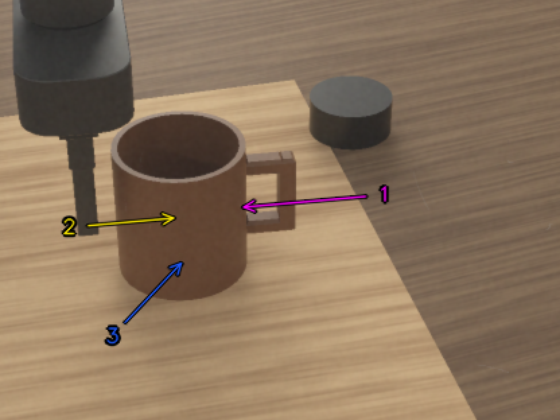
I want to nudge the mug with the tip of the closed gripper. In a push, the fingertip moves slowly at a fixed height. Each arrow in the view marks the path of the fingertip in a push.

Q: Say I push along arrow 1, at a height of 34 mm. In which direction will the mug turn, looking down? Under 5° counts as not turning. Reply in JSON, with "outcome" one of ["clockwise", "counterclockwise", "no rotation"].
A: {"outcome": "no rotation"}
